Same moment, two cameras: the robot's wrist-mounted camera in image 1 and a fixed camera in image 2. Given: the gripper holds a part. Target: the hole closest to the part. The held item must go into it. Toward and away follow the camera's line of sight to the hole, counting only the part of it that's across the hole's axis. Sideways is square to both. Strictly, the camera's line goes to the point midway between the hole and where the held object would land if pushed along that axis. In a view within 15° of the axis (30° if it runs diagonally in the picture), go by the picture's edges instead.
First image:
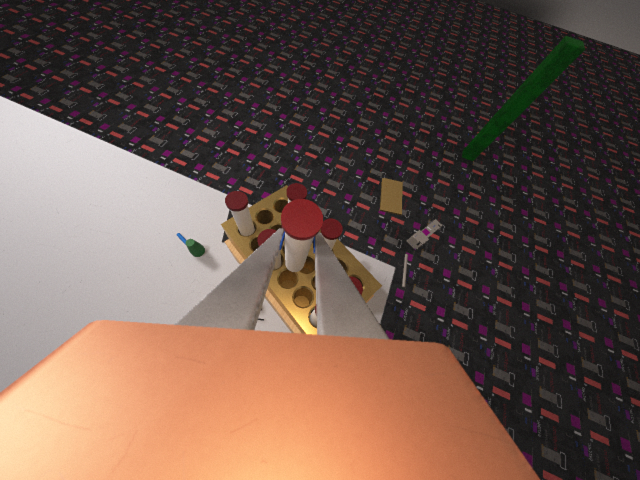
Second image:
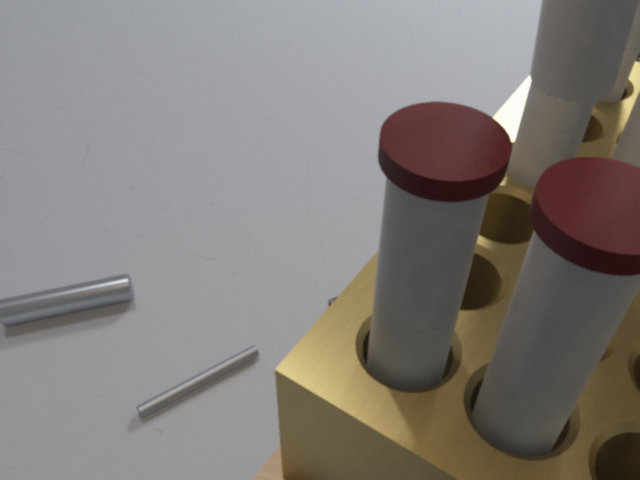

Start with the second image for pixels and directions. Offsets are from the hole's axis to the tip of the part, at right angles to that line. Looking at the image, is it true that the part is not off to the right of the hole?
No
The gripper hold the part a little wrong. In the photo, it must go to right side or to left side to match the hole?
Left side
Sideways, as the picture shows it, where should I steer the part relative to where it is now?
Further left
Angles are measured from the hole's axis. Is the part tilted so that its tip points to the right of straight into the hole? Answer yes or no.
yes
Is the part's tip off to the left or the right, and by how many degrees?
The right, 5°
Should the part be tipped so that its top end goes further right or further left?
right
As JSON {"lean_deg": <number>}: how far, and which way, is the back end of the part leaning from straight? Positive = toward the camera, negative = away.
{"lean_deg": 5}
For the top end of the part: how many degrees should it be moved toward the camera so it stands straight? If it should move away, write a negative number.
-5°
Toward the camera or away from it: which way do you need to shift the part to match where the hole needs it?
Away
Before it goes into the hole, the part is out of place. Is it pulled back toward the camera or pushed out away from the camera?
Pulled back
